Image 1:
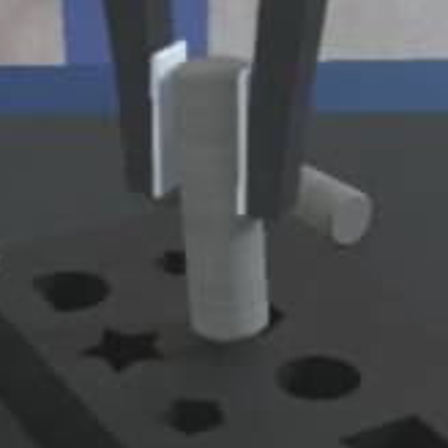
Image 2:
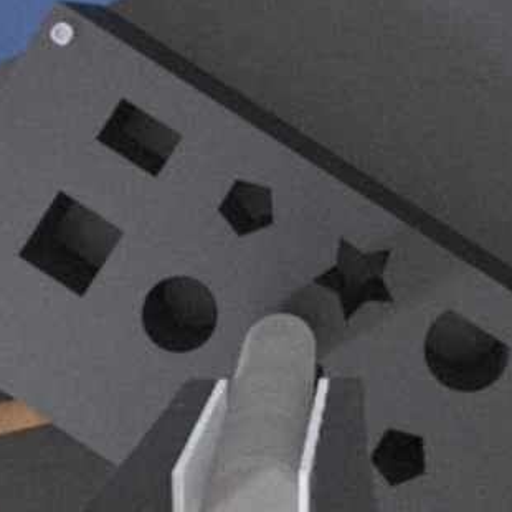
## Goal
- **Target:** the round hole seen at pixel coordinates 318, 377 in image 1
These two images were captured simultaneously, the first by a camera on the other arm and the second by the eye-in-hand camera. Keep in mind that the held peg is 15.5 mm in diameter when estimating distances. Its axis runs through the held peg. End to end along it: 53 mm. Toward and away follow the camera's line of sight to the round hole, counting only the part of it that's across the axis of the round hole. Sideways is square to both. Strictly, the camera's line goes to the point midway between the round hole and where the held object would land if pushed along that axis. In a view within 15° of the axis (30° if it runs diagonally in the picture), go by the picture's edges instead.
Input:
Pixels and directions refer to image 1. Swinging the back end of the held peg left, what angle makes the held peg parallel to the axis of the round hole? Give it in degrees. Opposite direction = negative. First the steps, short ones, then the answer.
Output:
Tip at [230, 325]
50 mm back along its center line: [212, 84]
If it were straight, that would be at [229, 89]
The difference has a component of 17.7 px left
At about 5.4 px/mm, that's 17.7 / 5.4 = 3.3 mm
Its back end leans asin(3.3 / 50) = 4° that way, so its tip points right
So: -4
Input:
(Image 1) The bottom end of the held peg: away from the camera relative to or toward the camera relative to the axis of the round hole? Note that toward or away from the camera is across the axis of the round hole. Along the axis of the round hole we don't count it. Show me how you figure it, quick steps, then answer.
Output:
Image 1: tip at [230, 325], round hole at [318, 377]
Image 2: tip at [280, 347], round hole at [179, 314]
Let g be the gap along the axis, d the offset away from image 1's camera, and s the offset to the right in image 1
s ≈ -17.7 mm
In image 1 it looks 10.0 mm out along the axis: 0.85 g + 0.52 d + 0.02 s = 10.0
In image 2 it looks 21.5 mm across the axis (right is positive): 0.91 d - 0.42 s = 21.5
Solving: g = 2.7 mm, d = 15.5 mm
So: Away
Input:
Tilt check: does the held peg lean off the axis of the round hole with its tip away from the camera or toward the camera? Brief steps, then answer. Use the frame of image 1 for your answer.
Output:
Tip at [230, 325]
50 mm back along its center line: [212, 84]
If it were straight, that would be at [229, 89]
The difference has a component of 6.4 px away from the camera
At about 1.9 px/mm, that's 6.4 / 1.9 = 3.4 mm
Its back end leans asin(3.4 / 50) = 4° that way, so its tip points toward the camera
So: Toward
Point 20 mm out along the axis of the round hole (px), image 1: [321, 286]
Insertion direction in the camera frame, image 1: [0.00, 0.83, 0.56]
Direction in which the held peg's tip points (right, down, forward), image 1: [0.07, 0.86, 0.50]
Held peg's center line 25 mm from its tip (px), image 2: [270, 408]
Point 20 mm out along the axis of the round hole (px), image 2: [148, 352]
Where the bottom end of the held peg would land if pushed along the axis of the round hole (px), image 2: [282, 342]
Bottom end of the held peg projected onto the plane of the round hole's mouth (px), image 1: [230, 337]
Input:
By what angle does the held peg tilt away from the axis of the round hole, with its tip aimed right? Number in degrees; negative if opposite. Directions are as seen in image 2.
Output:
-5
